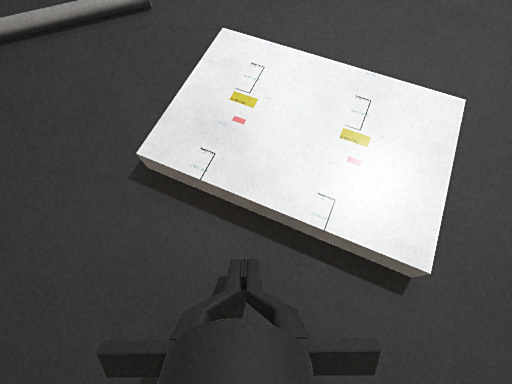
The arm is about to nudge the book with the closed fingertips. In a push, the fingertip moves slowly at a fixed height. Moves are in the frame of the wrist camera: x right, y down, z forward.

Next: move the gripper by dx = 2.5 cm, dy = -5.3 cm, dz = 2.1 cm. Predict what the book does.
It slides along with almost no turn.

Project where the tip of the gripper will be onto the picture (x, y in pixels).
[283, 179]

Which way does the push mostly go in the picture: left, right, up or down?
up

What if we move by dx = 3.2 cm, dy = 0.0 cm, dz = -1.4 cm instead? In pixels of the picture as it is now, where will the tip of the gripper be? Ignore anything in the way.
[301, 272]

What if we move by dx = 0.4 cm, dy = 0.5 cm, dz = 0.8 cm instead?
[251, 270]

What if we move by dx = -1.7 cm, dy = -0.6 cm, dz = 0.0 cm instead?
[216, 255]
